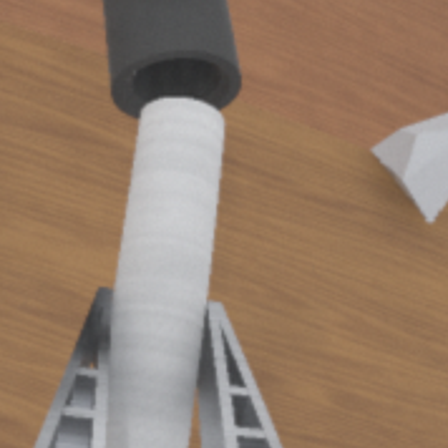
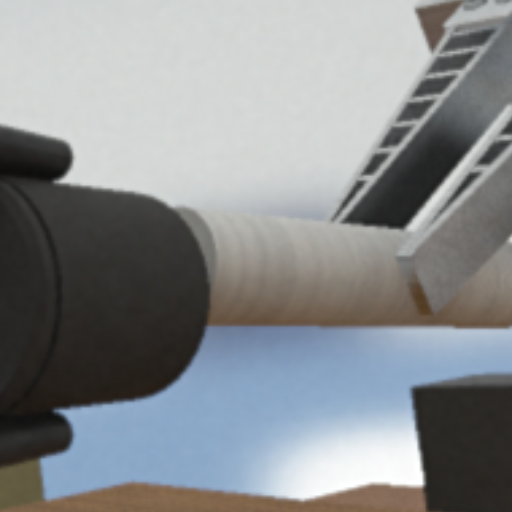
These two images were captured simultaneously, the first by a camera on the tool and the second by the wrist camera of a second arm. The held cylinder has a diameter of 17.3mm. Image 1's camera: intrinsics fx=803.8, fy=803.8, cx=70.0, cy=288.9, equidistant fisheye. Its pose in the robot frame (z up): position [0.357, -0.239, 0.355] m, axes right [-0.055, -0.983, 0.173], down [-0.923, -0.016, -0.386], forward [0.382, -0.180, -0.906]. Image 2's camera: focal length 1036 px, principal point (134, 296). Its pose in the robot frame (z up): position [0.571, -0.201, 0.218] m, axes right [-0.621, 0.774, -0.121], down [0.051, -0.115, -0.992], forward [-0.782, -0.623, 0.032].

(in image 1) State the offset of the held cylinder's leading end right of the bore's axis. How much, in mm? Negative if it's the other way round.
0
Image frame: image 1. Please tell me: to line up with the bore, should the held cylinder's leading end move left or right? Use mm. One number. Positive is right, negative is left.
0
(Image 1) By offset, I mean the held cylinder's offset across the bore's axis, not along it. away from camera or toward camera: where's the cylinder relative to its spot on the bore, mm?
toward camera, 5 mm
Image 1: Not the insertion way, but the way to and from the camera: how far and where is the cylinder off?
5 mm too close to the camera
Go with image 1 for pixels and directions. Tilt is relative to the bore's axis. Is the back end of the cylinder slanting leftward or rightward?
It slants leftward.
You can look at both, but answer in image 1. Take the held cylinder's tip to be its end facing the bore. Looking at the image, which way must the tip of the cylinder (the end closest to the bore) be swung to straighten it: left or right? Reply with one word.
left
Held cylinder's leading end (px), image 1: (182, 121)
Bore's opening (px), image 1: (176, 89)
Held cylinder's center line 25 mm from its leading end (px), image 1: (168, 231)
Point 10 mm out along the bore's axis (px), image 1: (181, 128)
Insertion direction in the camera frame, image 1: [-0.05, -0.94, 0.34]
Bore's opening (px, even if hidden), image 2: (124, 296)
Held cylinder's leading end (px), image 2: (176, 265)
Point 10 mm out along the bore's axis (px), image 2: (168, 296)
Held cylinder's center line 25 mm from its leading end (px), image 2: (293, 272)
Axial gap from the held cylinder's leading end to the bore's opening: 11 mm
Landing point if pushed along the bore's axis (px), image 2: (128, 263)
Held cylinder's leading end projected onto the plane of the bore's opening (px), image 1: (176, 77)
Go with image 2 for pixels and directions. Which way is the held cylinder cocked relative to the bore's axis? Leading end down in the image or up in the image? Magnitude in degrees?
1° up
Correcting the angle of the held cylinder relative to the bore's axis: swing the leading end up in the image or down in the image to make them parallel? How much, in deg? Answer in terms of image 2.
1° down
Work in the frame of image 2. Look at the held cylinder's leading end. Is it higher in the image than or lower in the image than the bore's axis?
Higher
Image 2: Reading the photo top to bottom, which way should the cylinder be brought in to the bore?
Toward the bottom
